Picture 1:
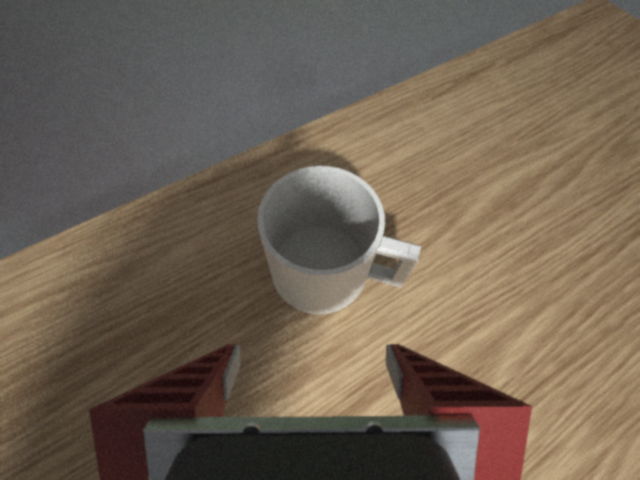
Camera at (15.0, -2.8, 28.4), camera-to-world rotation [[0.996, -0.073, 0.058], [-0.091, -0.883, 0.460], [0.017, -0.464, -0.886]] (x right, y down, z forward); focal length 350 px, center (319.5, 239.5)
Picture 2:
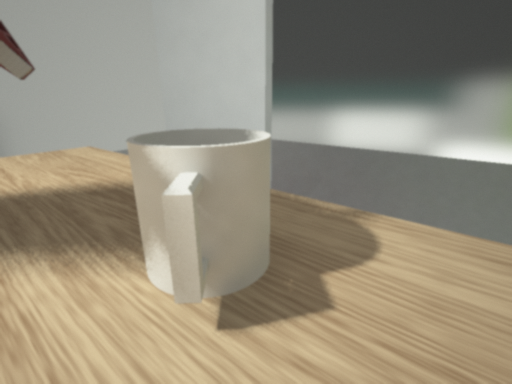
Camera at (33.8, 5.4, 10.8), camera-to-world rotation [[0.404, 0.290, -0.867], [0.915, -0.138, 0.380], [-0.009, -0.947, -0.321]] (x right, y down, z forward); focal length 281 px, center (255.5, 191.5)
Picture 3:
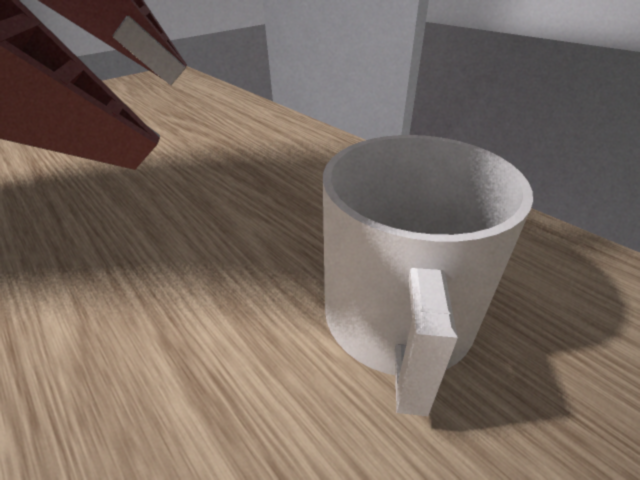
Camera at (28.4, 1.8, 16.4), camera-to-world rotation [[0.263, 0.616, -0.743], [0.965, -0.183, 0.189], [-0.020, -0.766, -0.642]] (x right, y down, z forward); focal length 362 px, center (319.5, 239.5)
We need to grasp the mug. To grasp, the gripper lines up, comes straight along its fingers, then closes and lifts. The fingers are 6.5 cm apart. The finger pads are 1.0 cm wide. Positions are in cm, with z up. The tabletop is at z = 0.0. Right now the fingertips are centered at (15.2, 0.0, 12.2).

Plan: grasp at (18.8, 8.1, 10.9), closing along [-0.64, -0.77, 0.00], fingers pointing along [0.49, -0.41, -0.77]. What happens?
The fingers miss it, and close on air.
